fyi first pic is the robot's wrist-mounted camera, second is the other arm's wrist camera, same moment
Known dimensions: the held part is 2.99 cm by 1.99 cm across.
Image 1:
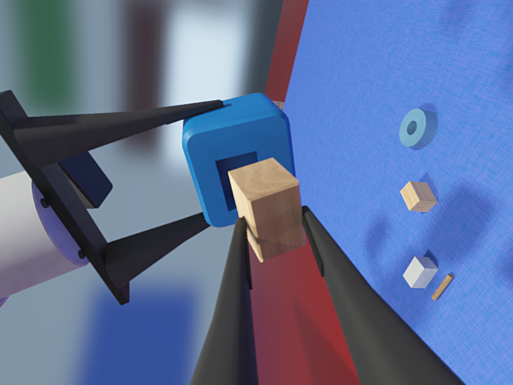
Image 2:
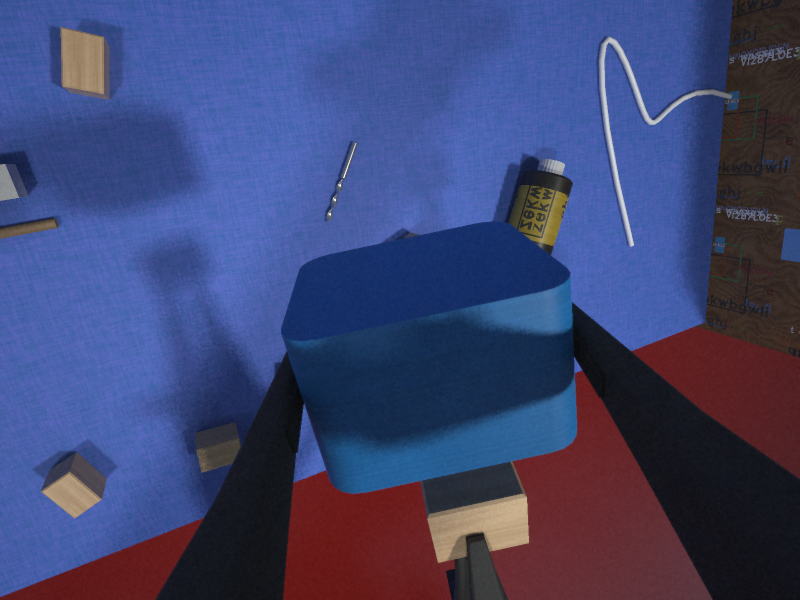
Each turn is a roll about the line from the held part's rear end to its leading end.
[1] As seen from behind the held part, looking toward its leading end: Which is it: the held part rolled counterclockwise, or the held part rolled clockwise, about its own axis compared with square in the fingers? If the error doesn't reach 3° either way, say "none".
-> none
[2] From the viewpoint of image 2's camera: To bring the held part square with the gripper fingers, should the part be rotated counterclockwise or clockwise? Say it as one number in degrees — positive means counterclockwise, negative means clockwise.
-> 0
